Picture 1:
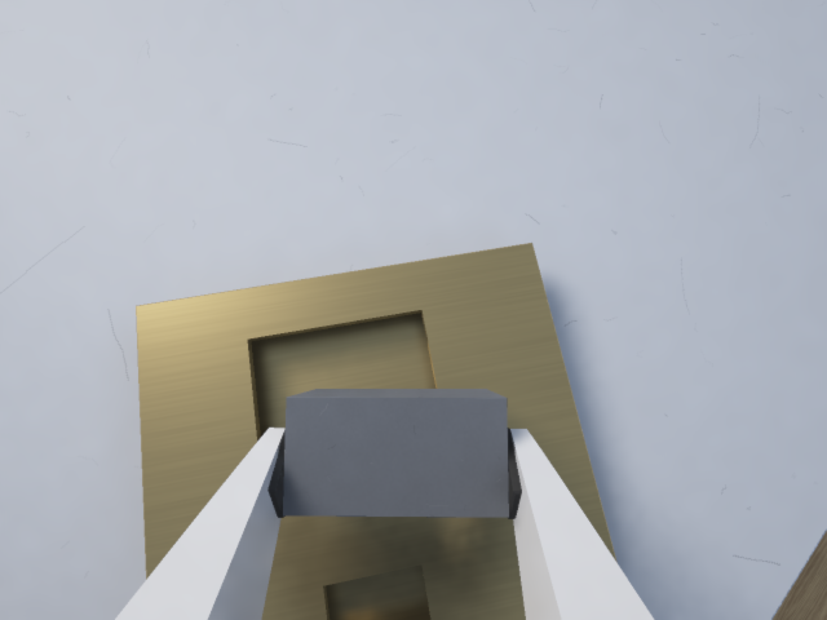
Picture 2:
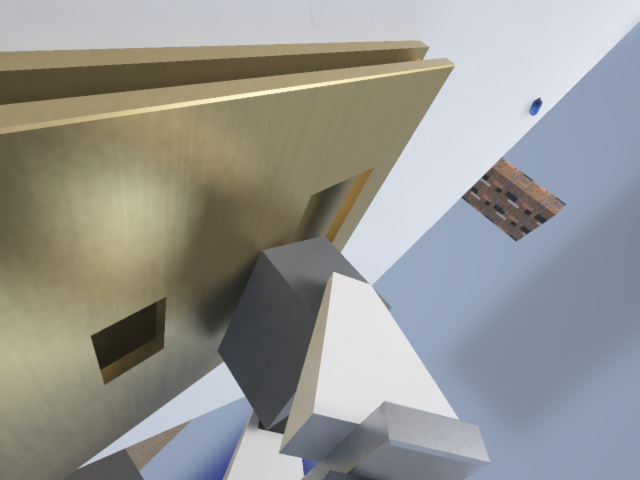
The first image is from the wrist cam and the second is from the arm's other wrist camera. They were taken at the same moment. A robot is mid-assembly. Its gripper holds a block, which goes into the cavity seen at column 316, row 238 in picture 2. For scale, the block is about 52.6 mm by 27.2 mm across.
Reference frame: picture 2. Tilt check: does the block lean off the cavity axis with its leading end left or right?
right
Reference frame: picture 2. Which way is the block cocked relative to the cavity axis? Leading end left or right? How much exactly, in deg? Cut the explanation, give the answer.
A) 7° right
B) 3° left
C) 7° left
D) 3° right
D
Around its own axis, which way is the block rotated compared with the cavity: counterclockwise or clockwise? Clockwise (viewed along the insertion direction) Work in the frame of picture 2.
clockwise
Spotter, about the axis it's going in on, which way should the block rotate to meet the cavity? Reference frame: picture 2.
Counterclockwise
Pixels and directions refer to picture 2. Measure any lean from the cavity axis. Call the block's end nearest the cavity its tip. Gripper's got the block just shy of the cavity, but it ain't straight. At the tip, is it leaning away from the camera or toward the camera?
Away
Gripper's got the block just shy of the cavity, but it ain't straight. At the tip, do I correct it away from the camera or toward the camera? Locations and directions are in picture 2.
Toward
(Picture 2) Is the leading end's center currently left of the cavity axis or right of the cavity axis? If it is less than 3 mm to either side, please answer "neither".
left
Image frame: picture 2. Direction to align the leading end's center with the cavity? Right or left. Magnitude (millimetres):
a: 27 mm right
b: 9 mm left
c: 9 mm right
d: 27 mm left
a
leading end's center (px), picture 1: (401, 433)
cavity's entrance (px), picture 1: (343, 372)
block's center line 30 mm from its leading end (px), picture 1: (396, 453)
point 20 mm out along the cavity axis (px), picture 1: (335, 364)
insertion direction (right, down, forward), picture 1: [-0.04, 0.25, 0.97]
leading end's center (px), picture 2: (268, 295)
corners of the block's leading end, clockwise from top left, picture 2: (261, 250), (324, 235), (273, 325), (217, 350)
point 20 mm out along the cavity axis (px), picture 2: (354, 276)
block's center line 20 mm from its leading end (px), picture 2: (301, 338)
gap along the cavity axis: 4 mm
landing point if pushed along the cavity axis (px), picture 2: (262, 288)
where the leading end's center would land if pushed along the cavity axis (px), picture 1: (401, 433)
